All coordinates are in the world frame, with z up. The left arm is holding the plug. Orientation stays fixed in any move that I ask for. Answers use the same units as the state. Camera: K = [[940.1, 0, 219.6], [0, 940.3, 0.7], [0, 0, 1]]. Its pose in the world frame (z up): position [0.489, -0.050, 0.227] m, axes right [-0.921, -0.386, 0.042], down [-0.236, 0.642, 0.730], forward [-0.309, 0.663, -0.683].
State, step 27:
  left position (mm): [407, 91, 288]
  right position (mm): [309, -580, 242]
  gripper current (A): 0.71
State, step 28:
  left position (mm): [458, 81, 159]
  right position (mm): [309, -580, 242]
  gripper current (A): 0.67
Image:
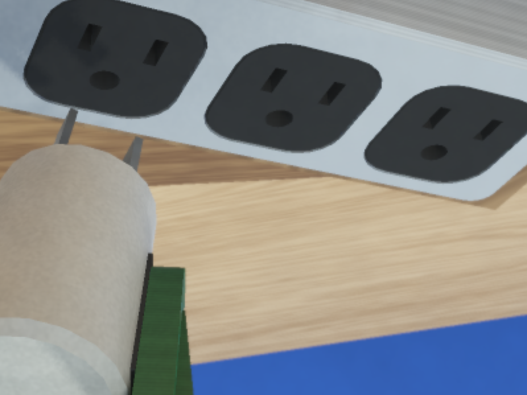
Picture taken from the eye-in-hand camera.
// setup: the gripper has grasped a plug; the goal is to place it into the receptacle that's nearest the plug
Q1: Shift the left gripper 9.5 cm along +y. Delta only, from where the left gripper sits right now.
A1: [0, 95, 0]
